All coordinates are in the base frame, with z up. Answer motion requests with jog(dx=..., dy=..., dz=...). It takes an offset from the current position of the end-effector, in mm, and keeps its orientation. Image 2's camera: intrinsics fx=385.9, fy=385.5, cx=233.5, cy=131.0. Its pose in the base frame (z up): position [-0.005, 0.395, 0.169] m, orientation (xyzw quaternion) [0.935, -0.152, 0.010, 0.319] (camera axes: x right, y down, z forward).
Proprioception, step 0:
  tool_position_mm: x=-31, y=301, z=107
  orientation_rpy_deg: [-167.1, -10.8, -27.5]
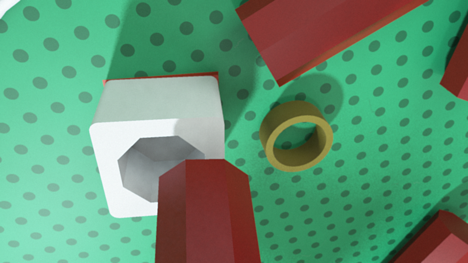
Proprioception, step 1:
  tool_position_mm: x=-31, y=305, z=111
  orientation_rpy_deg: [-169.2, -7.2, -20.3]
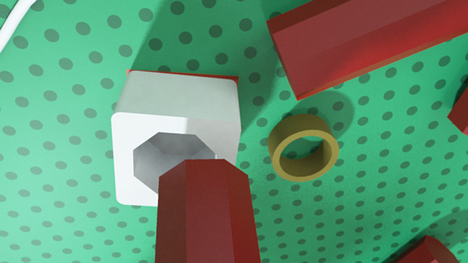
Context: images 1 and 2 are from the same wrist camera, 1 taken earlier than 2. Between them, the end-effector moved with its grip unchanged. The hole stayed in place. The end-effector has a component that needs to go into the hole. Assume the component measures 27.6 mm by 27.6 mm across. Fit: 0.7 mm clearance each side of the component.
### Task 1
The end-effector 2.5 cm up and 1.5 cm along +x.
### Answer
jog(dx=15, dy=0, dz=25)

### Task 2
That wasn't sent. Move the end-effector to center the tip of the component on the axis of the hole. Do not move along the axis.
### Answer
jog(dx=-10, dy=1, dz=-1)

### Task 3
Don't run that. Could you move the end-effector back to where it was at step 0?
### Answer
jog(dx=0, dy=-4, dz=-4)
